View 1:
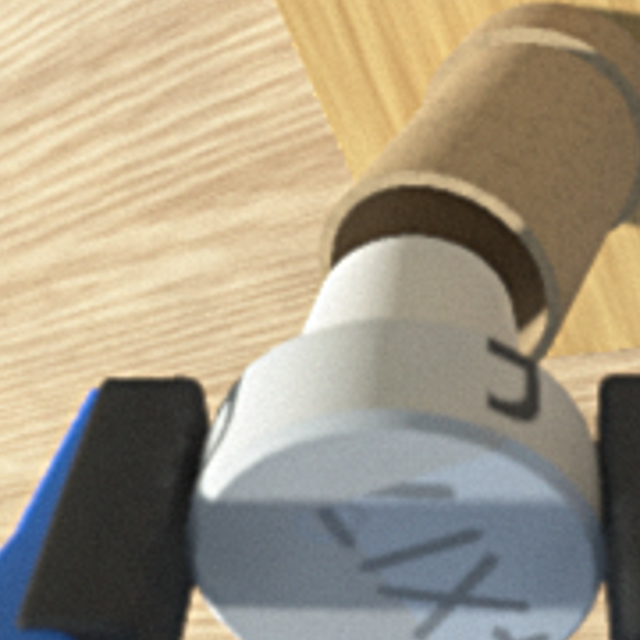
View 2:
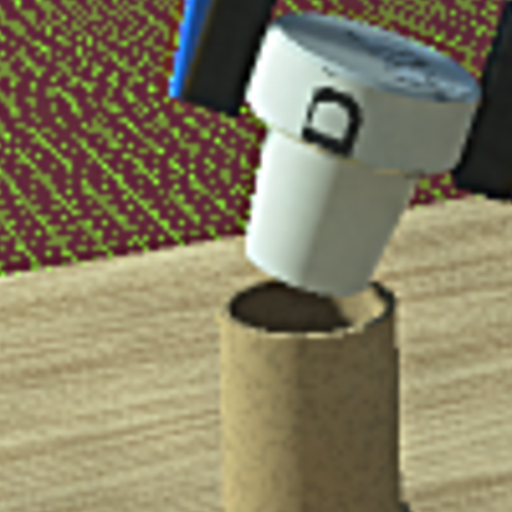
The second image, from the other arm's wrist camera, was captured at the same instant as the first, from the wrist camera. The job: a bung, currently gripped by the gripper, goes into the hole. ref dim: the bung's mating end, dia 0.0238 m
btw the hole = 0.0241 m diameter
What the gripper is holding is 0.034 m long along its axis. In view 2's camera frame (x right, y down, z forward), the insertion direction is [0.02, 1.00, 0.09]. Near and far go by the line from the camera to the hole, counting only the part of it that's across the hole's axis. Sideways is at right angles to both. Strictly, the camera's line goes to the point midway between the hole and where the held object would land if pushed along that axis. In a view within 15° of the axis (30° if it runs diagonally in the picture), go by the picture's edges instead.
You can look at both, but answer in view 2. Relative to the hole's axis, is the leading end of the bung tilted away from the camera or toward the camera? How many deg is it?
away, 1°

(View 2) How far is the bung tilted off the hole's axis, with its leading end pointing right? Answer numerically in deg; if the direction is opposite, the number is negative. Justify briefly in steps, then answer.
Leading end at [306, 265]
30 mm back along its center line: [367, 80]
If it were straight, that would be at [301, 70]
The difference has a component of 65.4 px right
At about 6.7 px/mm, that's 65.4 / 6.7 = 9.8 mm
Its rear end leans asin(9.8 / 30) = 19° that way, so its leading end points left
Answer: -19
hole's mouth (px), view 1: [436, 286]
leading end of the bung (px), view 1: [414, 319]
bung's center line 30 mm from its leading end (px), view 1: [396, 538]
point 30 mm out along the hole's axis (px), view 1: [310, 476]
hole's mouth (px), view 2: [307, 304]
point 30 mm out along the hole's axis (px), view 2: [302, 109]
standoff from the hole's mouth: 5.9 mm
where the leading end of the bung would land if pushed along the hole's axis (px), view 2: [307, 304]
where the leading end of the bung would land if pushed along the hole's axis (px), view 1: [436, 287]
